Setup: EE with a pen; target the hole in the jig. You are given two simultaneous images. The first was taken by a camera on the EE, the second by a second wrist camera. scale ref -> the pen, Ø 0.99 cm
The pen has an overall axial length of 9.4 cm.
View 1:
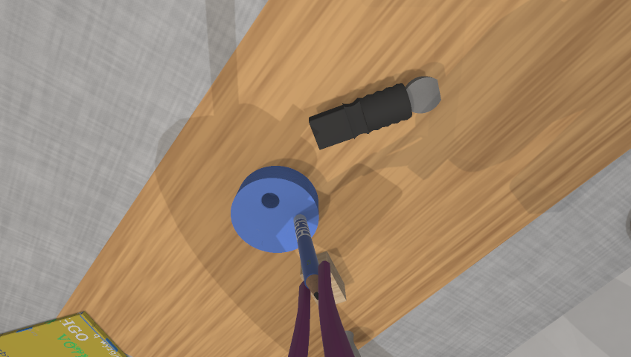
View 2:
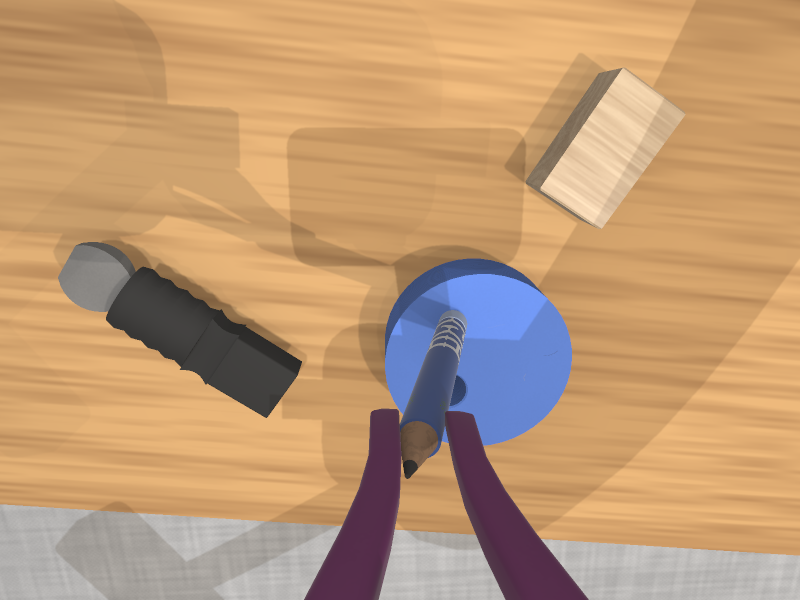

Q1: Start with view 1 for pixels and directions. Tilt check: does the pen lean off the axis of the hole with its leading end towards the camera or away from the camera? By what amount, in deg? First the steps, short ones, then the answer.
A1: Leading end at (299, 219)
50 mm back along its center line: (307, 252)
If it were straight, that would be at (295, 264)
The difference has a component of 11.9 px towards the camera
At about 1.29 px/mm, that's 11.9 / 1.29 = 9.2 mm
Its back end leans asin(9.2 / 50) = 11° that way, so its leading end points away from the camera
So: away, 11°
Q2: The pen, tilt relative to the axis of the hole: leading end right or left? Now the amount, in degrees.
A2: left, 6°
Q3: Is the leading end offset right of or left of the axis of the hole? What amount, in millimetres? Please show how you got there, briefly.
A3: Leading end at (299, 219), hole at (270, 201)
Gap along the axis ≈ 1.0 mm
Pushed straight in, it lands at (299, 219)
Its miss has a component of 32.1 px right
Scale that way ≈ 1.32 px/mm
Offset = 32.1 / 1.32 = 24.3 mm
So: right, 24.3 mm
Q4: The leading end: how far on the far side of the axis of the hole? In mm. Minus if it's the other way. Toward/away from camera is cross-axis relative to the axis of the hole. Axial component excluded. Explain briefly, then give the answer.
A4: View 1: leading end at (299, 219), hole at (270, 201)
View 2: leading end at (453, 322), hole at (448, 390)
Let g be the gap along the axis, d the offset away from view 1's camera, and s the offset to the right in view 1
s ≈ 24.3 mm
In view 1 it looks 8.2 mm out along the axis: 0.51 g + 0.86 d - 0.09 s = 8.2
In view 2 it looks 7.3 mm across the axis (right is positive): 0.99 d - 0.17 s = 7.3
Solving: g = 0.9 mm, d = 11.5 mm
So: 11.5
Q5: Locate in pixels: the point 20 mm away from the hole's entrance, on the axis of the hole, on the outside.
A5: (266, 215)
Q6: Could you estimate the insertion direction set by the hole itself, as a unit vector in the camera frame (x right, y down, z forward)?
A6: [0.00, -0.43, 0.90]
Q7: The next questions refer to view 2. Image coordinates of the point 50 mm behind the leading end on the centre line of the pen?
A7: (435, 381)
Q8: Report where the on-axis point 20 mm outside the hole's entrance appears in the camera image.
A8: (454, 418)
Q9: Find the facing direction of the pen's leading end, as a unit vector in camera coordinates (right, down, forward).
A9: [0.18, -0.28, 0.94]
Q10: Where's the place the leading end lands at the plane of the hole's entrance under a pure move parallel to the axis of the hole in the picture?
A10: (453, 321)
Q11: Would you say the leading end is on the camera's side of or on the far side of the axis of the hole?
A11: camera's side
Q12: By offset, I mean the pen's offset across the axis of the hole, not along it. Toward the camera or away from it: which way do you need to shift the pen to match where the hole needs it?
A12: Away
